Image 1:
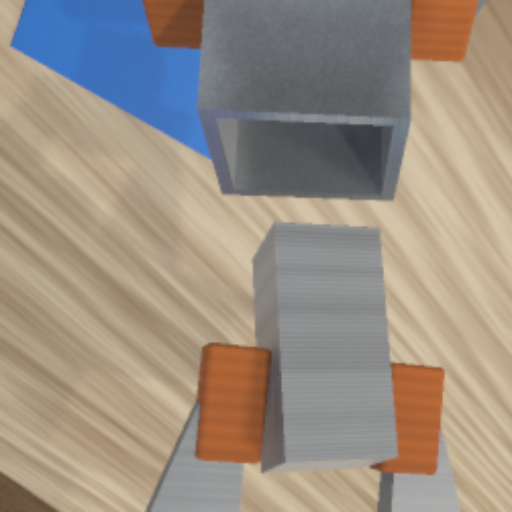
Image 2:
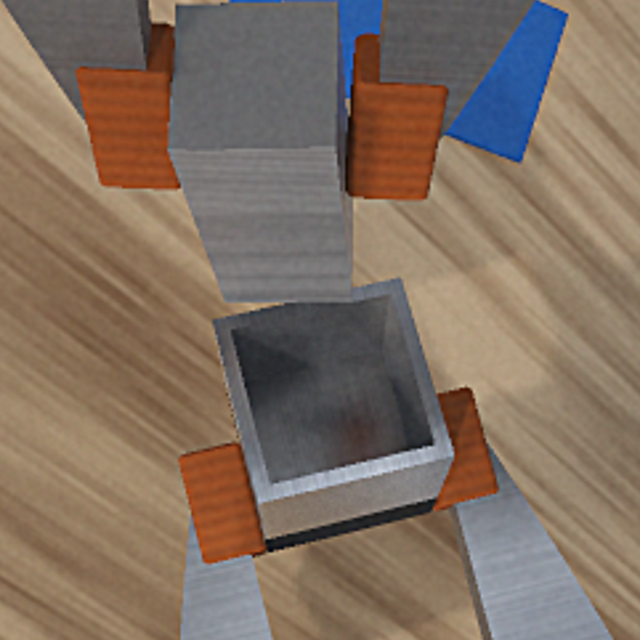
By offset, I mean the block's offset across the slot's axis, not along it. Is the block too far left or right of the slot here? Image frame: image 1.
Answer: right

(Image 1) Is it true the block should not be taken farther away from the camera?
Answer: Yes

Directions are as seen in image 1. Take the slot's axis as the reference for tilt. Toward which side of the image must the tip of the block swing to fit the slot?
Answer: Right

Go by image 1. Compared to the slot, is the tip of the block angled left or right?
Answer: Left.

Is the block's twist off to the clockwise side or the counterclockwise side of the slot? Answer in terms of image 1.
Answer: clockwise

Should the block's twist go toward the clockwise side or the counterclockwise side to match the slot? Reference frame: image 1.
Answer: counterclockwise

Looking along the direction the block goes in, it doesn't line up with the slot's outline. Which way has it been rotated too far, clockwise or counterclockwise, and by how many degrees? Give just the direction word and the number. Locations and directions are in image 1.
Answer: clockwise 16
